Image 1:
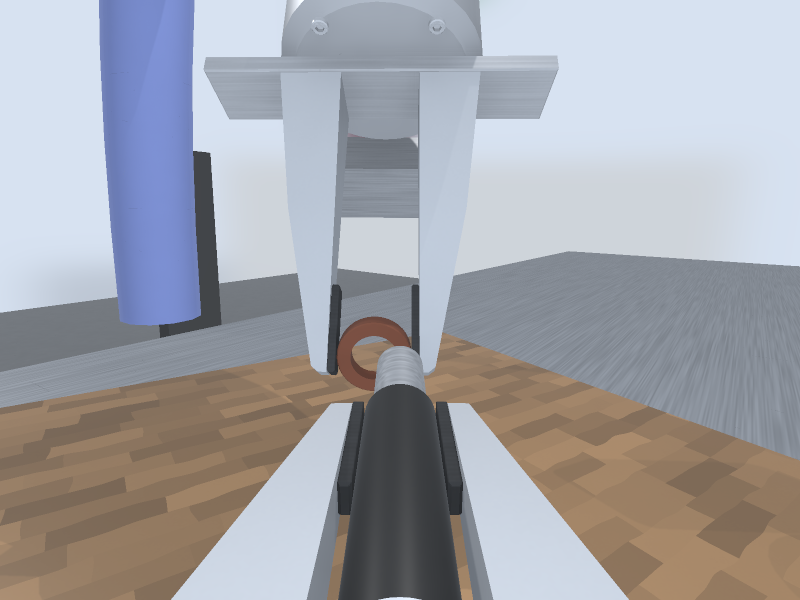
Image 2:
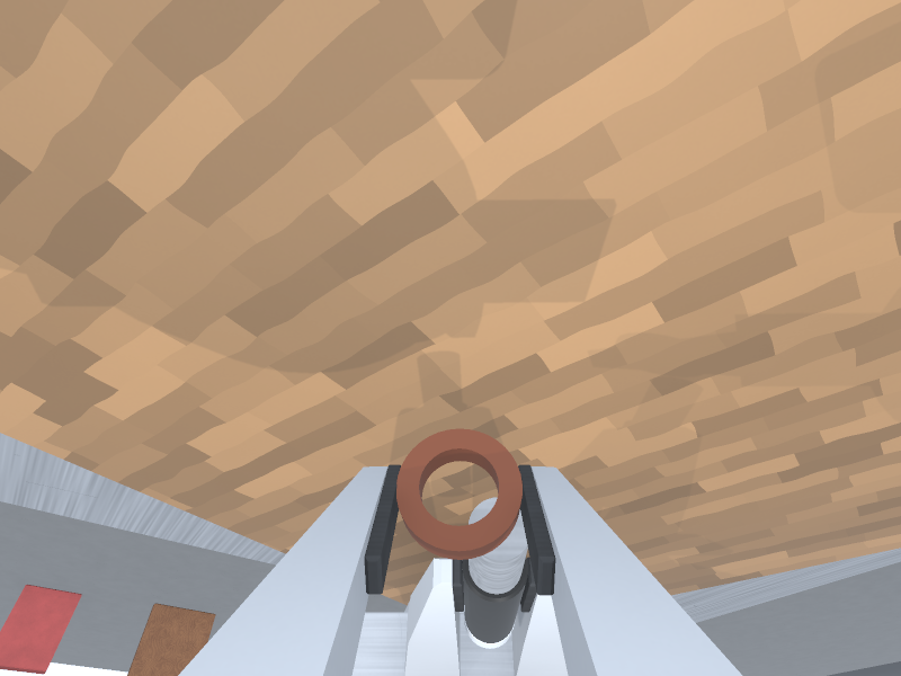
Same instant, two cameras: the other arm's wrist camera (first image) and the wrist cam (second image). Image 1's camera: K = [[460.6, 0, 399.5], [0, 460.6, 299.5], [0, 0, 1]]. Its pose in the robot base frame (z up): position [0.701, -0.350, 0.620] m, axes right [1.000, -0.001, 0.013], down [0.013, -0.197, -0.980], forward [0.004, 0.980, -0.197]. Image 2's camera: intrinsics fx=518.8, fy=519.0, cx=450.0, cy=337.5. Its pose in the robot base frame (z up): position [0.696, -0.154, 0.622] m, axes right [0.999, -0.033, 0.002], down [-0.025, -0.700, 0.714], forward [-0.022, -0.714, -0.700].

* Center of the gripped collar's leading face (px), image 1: x=374, y=358
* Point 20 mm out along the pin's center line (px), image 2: x=505, y=479
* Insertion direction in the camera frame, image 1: [0.00, 0.28, -0.96]
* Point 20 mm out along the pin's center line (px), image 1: x=400, y=337
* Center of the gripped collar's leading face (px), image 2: x=460, y=496
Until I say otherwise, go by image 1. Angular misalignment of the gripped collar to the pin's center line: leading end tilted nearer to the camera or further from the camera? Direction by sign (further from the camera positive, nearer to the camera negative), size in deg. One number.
2
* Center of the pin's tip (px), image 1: x=400, y=367
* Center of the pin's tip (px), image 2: x=499, y=527
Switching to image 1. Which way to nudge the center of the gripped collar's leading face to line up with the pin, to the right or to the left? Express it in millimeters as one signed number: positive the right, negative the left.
7
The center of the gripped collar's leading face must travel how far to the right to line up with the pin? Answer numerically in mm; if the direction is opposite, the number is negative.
7
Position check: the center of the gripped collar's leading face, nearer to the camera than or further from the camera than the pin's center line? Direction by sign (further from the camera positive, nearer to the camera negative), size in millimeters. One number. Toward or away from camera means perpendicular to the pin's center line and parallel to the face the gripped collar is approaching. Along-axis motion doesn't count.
2
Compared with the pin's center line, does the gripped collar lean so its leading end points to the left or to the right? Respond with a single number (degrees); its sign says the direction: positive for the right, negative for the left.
1
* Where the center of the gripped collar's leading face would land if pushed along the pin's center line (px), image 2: x=461, y=518
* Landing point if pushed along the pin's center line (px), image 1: x=372, y=373
